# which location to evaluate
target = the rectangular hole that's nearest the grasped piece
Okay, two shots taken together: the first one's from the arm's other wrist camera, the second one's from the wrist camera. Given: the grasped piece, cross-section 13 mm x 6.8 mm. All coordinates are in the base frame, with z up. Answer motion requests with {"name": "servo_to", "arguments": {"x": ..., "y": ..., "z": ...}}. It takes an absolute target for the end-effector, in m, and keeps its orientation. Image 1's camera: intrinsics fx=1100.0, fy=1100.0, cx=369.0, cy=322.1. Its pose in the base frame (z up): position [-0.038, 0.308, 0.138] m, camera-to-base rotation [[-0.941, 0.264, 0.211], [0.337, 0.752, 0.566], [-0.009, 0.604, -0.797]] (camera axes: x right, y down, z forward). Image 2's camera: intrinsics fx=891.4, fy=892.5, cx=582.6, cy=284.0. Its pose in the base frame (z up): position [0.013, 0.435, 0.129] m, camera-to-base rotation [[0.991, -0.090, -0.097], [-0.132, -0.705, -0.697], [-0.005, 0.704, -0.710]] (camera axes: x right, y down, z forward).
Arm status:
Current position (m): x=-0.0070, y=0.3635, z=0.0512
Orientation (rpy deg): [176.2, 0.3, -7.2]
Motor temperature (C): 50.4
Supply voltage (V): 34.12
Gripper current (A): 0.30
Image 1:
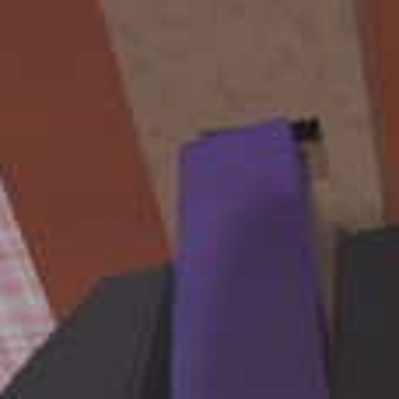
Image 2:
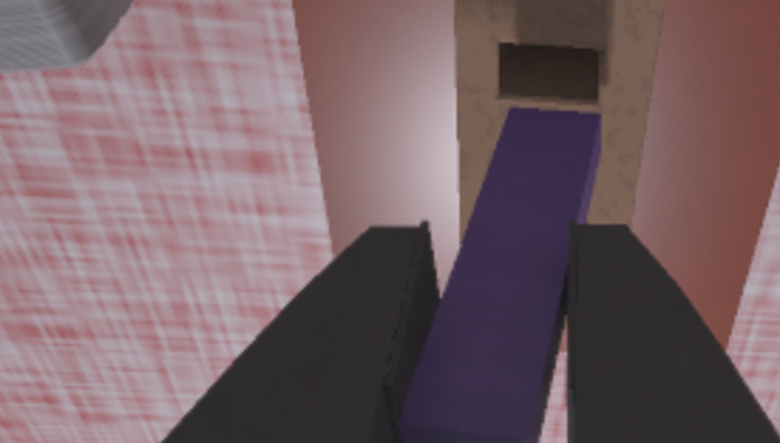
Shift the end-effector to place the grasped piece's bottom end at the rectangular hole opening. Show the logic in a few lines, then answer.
Now at x=-0.0070, y=0.3635, z=0.0512
Move by x=-0.0003, y=0.0048, z=-0.0072
x: -0.0070 - 0.0003 = -0.0073
y: 0.3635 + 0.0048 = 0.3683
z: 0.0512 - 0.0072 = 0.0440
So: {"name": "servo_to", "arguments": {"x": -0.0073, "y": 0.3683, "z": 0.0440}}
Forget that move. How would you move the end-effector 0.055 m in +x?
{"name": "servo_to", "arguments": {"x": 0.0480, "y": 0.3635, "z": 0.0512}}
